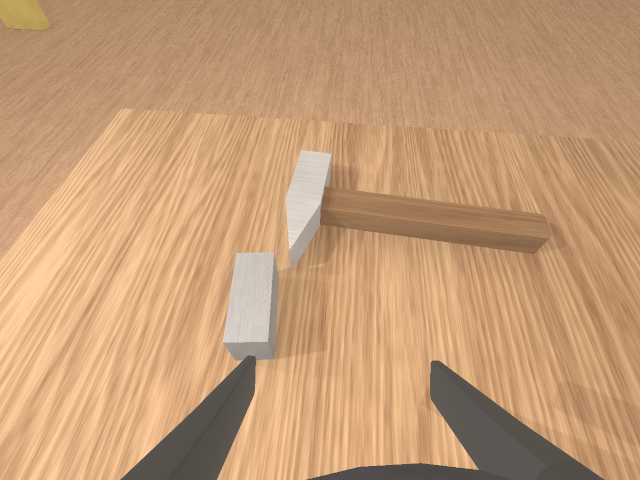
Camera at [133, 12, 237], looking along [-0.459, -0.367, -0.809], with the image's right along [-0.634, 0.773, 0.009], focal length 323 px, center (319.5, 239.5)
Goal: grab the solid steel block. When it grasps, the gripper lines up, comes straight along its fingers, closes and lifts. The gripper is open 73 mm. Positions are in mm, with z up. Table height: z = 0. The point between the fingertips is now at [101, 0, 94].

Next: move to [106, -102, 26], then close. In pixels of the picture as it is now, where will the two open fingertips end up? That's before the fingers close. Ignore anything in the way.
[162, 306] and [267, 309]

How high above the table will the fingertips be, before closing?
26 mm

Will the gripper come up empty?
Yes.

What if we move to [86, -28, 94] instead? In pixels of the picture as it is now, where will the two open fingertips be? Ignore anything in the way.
[237, 308] and [392, 312]

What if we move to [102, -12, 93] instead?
[234, 357] and [403, 362]

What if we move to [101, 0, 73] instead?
[262, 385] and [417, 389]

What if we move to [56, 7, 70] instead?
[332, 325] and [469, 329]

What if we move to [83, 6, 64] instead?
[298, 368] and [442, 372]

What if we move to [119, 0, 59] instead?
[239, 422] and [391, 427]

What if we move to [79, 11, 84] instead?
[310, 358] and [469, 362]

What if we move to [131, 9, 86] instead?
[220, 458] and [409, 463]
